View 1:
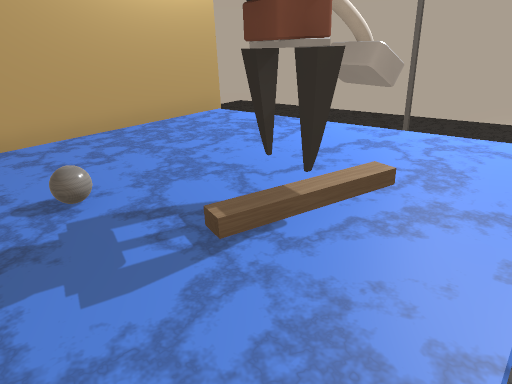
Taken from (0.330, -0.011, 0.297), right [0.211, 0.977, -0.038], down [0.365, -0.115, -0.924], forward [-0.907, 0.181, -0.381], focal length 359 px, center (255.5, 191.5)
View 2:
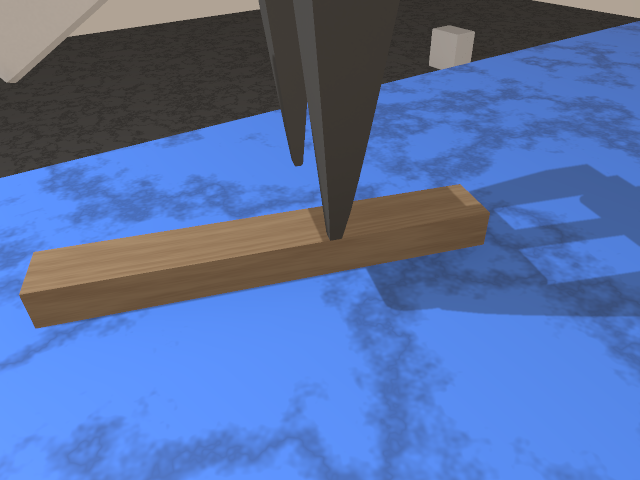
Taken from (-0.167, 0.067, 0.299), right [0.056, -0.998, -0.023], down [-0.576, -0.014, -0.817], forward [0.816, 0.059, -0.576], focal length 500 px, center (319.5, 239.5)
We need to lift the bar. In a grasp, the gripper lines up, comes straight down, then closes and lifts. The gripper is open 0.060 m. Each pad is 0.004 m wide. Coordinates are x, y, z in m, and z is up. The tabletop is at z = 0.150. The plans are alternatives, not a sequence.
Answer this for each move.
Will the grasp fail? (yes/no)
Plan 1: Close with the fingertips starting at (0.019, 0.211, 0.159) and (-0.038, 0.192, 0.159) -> no
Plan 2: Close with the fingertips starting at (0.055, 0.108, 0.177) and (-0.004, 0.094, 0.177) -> yes
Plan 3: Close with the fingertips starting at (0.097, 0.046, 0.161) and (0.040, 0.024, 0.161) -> yes
